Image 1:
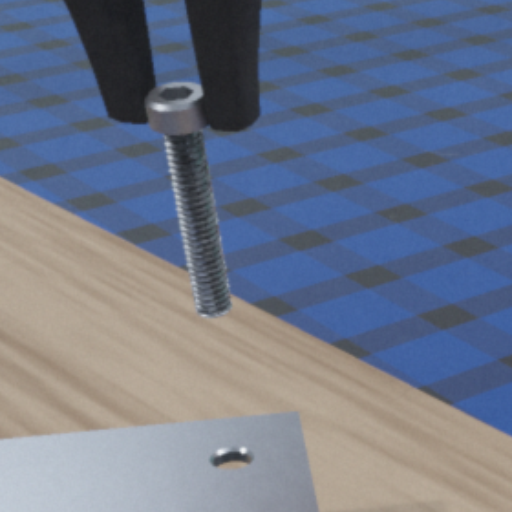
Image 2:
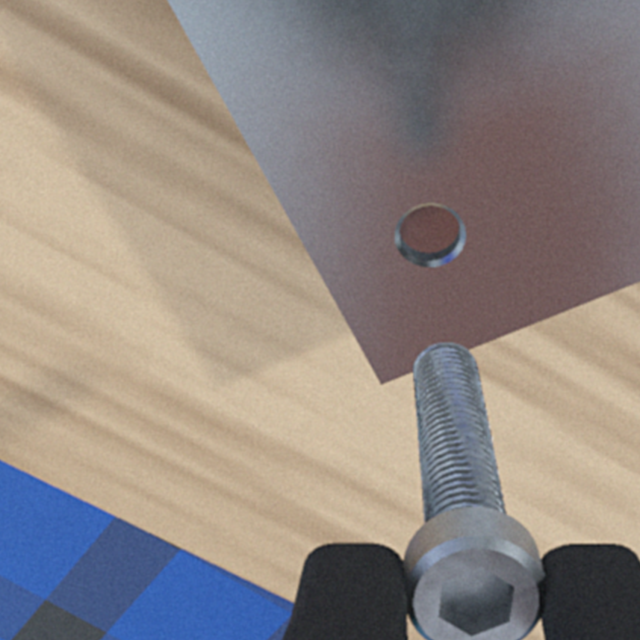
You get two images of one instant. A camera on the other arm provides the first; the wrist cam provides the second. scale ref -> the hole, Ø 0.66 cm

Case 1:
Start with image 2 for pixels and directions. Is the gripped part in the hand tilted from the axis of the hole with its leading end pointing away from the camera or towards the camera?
away

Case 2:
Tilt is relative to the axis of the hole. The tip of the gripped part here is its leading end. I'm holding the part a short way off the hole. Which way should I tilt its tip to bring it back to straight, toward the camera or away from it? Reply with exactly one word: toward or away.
toward

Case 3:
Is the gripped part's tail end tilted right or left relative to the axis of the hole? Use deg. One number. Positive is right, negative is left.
+0.8
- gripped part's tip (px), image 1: (214, 309)
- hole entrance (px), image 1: (231, 458)
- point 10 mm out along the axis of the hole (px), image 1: (226, 405)
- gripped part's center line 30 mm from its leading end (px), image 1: (183, 133)
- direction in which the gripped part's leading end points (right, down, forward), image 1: [0.03, 0.76, 0.65]
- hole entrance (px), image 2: (430, 235)
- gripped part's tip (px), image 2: (445, 371)
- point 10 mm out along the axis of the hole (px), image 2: (434, 279)
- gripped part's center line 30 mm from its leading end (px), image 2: (469, 550)
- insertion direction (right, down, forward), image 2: [0.01, -0.51, 0.86]
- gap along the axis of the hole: 2.73 cm
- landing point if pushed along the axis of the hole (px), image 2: (432, 236)
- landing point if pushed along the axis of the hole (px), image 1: (230, 457)
